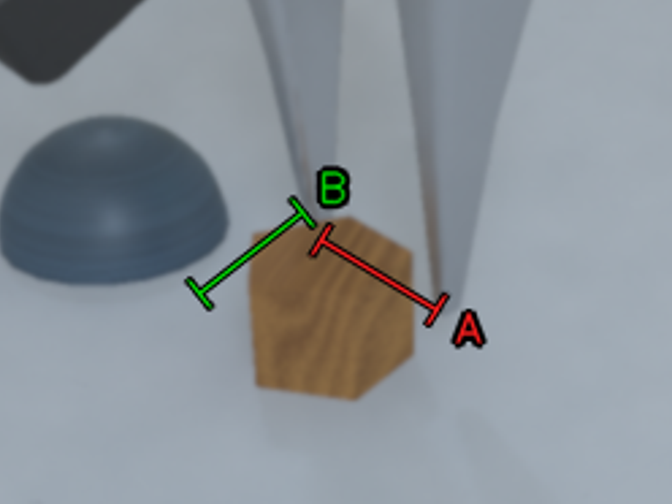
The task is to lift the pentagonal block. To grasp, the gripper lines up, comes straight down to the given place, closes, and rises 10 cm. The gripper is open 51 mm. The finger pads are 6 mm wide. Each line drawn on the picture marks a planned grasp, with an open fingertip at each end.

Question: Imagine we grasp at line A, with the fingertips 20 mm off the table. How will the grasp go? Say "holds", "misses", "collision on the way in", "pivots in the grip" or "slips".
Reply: holds
